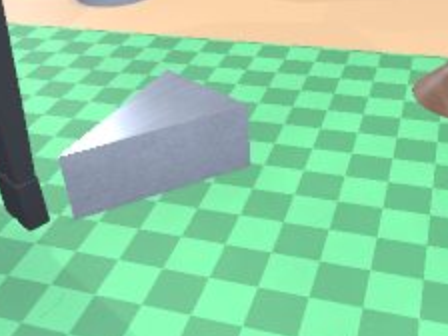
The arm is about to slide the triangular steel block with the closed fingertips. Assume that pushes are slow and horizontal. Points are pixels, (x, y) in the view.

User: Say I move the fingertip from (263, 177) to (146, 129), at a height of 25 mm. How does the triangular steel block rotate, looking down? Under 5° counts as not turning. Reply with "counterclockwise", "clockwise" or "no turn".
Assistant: clockwise
